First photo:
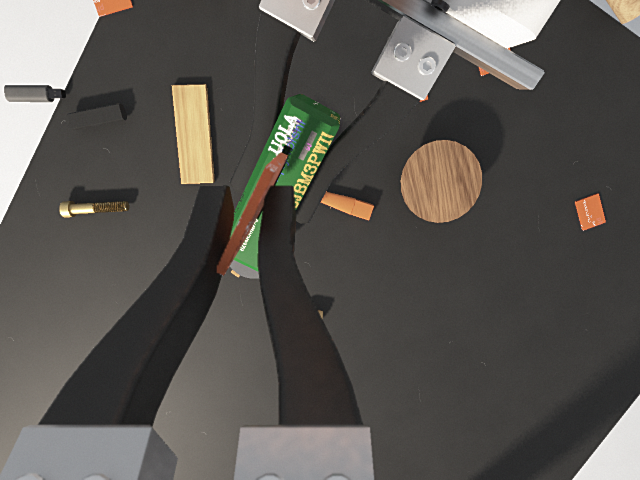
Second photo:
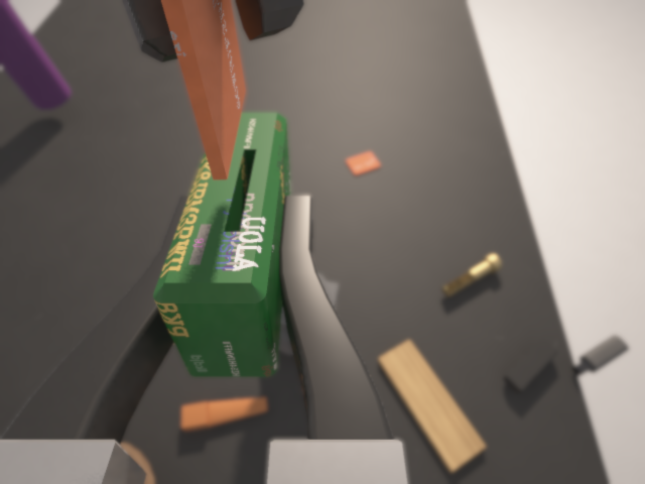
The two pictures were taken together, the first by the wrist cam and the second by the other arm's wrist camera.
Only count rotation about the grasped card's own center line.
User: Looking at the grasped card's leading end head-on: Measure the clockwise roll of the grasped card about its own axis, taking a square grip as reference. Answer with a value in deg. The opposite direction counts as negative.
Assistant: -27.8

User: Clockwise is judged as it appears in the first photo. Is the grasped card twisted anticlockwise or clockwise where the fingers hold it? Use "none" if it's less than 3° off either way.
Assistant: Clockwise

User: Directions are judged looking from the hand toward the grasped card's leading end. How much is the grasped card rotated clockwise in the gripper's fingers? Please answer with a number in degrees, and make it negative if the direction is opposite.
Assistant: +27.8

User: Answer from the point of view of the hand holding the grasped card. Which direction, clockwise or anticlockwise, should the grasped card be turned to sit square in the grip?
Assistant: Anticlockwise
